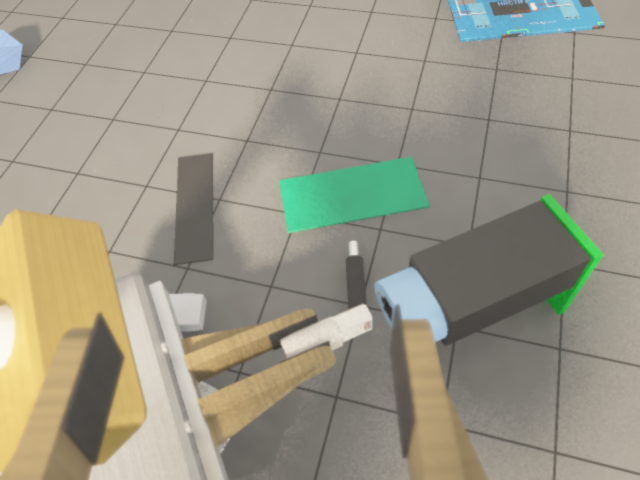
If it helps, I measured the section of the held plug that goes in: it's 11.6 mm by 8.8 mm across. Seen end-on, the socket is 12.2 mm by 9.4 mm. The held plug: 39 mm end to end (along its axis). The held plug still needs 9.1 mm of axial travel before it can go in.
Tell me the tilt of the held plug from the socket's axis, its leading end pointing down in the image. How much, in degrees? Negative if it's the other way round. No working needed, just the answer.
0
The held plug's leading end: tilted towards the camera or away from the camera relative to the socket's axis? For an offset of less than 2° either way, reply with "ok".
ok
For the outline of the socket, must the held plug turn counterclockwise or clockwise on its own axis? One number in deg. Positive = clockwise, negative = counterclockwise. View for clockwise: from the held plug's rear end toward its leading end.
0
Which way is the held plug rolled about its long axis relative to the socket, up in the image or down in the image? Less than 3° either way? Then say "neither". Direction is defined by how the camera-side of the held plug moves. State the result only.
neither
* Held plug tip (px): [369, 316]
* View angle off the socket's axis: 77°
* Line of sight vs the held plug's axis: 79°
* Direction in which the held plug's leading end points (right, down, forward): [0.91, -0.37, 0.17]
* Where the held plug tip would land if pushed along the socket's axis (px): [387, 308]
